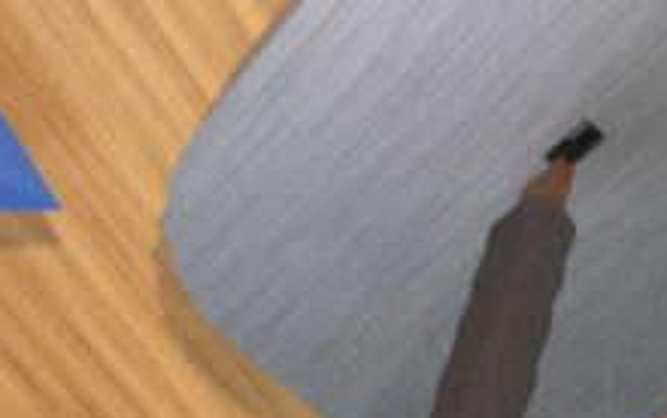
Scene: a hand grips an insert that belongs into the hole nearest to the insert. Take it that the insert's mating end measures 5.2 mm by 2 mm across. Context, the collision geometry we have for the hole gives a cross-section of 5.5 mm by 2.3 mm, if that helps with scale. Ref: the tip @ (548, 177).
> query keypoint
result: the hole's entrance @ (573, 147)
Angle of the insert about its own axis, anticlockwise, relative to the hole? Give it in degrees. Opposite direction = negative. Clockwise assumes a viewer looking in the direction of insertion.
-3

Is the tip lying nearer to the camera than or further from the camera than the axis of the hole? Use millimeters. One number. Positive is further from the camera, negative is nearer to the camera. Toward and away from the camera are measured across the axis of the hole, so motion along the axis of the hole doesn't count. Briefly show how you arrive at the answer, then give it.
Tip at (548, 177), hole at (573, 147)
Gap along the axis ≈ 1.7 mm
Pushed straight in, it lands at (551, 168)
Its miss has a component of 26.3 px further from the camera
Scale that way ≈ 9.44 px/mm
Offset = 26.3 / 9.44 = 2.8 mm
So: 2.8

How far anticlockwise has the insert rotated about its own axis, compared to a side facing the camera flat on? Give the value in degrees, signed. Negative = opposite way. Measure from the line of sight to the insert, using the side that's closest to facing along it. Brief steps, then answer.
Across its tip, its midline runs from (541, 170) to (555, 185)
Square to the camera, that would run from (538, 175) to (558, 180)
So it's rolled about 33° clockwise
So: -33

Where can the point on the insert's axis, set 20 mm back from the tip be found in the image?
(511, 300)

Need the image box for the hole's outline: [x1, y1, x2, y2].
[545, 121, 602, 173]

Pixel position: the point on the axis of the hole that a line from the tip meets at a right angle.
(571, 156)

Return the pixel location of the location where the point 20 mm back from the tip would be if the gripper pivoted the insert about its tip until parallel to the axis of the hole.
(511, 300)
